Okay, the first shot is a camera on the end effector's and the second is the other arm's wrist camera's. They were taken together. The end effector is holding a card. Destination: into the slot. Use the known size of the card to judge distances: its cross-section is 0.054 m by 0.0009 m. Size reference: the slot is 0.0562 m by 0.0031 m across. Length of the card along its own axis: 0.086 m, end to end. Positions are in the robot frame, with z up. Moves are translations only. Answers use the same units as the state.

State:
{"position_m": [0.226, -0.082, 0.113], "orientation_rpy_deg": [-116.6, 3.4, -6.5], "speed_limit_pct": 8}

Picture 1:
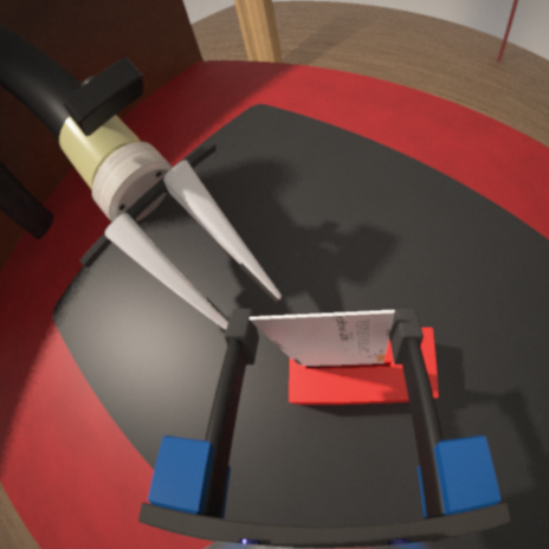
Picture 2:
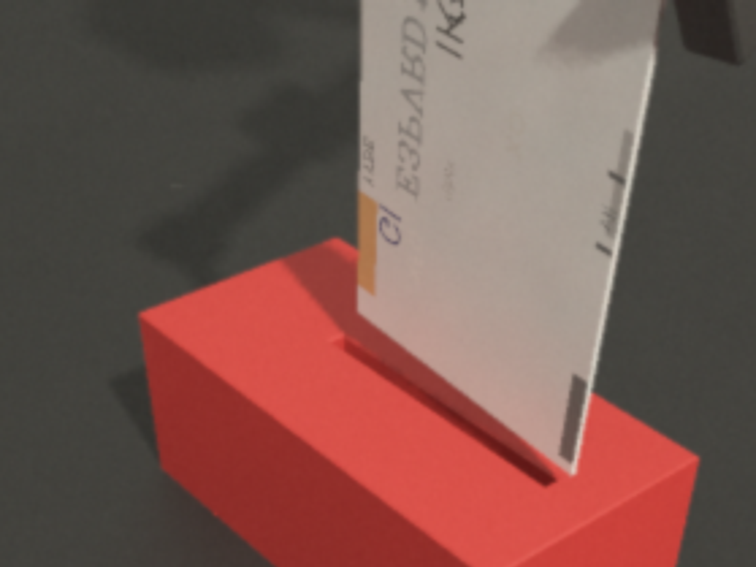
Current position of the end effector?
[0.226, -0.082, 0.113]
